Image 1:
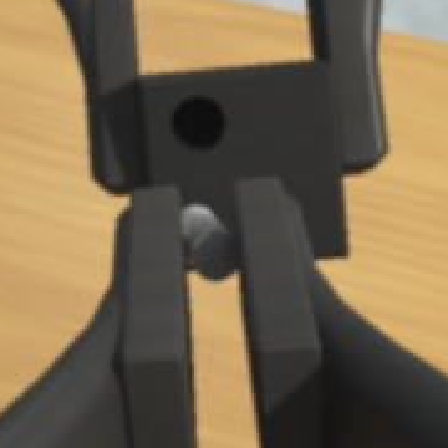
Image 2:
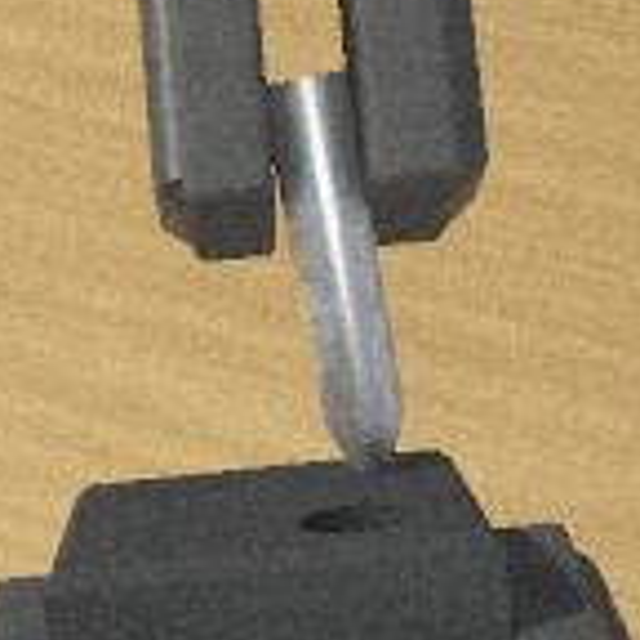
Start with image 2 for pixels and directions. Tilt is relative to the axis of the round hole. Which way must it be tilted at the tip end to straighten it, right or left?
left
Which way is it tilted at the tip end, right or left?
right
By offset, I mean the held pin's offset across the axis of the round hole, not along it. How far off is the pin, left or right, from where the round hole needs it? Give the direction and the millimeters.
1.5 mm right
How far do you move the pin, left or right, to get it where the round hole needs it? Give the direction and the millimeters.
1.5 mm left
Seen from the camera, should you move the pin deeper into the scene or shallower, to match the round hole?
Shallower
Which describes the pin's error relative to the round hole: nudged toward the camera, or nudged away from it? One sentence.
It's nudged away from the camera.
